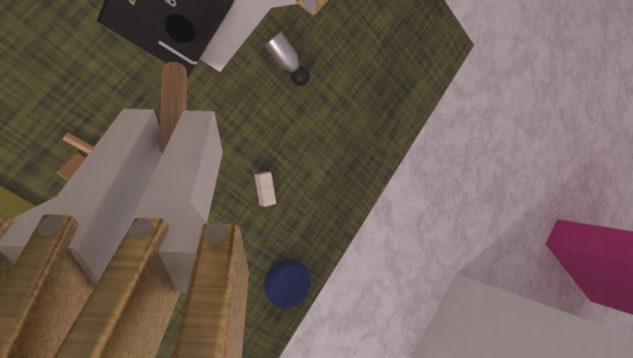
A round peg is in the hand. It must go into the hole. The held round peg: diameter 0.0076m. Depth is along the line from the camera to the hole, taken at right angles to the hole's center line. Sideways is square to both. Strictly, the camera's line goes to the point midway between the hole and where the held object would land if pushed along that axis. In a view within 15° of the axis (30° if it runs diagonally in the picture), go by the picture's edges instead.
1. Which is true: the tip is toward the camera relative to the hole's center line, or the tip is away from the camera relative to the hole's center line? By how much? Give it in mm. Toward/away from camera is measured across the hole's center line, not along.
away, 5.4 mm
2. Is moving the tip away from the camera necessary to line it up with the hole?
no
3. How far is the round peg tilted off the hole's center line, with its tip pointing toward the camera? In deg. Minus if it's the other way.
2
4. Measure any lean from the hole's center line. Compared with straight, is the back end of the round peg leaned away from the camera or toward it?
Away from the camera
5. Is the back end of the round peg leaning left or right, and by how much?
Right, 17°
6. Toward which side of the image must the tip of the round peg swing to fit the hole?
Right
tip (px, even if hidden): (174, 69)
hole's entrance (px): (179, 30)
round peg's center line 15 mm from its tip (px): (173, 101)
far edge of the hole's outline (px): (173, 40)
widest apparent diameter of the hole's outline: 32 px
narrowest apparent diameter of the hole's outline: 25 px
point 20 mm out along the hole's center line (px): (161, 58)
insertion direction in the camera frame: [0.04, -0.70, 0.71]
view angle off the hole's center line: 31 deg
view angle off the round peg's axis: 41 deg
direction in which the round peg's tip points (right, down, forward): [-0.17, -0.83, 0.53]
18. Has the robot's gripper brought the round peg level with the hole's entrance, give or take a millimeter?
no
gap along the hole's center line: 13.6 mm
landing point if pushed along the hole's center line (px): (185, 50)
